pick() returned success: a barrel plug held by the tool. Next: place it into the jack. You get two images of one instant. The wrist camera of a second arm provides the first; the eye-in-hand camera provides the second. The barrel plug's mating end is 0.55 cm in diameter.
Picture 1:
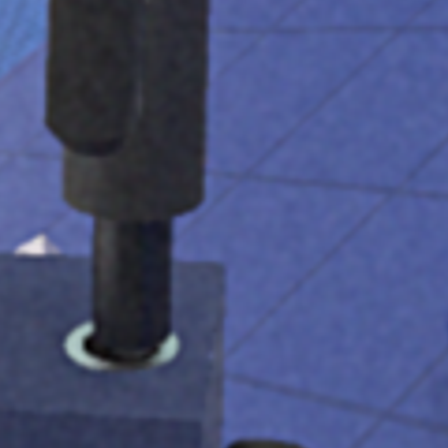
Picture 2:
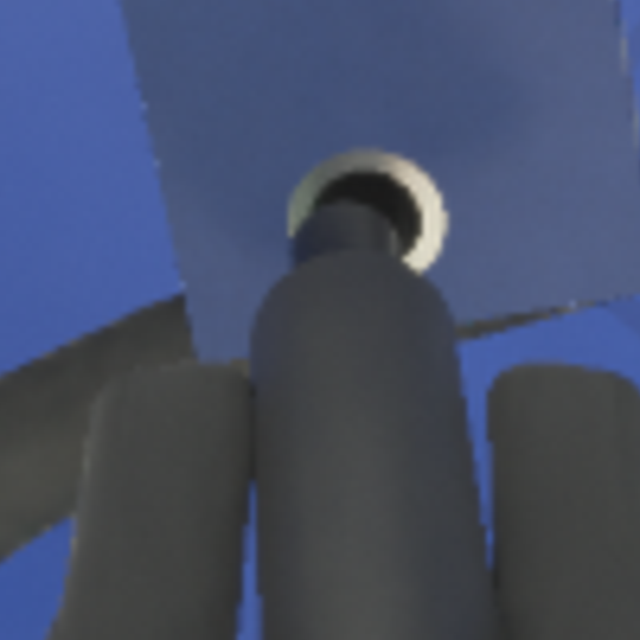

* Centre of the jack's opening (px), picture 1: (121, 345)
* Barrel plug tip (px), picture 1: (131, 344)
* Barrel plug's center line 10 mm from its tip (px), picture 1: (133, 209)
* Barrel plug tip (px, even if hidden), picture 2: (344, 245)
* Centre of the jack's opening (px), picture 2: (366, 221)
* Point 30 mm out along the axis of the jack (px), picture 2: (354, 520)
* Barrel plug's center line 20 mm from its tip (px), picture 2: (361, 434)
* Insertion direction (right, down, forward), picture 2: [0.01, -0.30, 0.95]
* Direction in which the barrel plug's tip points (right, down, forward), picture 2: [-0.05, -0.30, 0.95]
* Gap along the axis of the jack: 0.7 mm
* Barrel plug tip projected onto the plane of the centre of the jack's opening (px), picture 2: (344, 239)
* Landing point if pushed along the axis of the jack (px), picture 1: (131, 354)

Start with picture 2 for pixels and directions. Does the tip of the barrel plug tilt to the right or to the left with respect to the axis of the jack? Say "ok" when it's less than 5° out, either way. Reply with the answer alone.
ok

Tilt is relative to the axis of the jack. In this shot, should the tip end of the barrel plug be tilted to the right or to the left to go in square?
It should be tilted to the right.

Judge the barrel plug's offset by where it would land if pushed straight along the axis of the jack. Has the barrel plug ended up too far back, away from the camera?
Yes
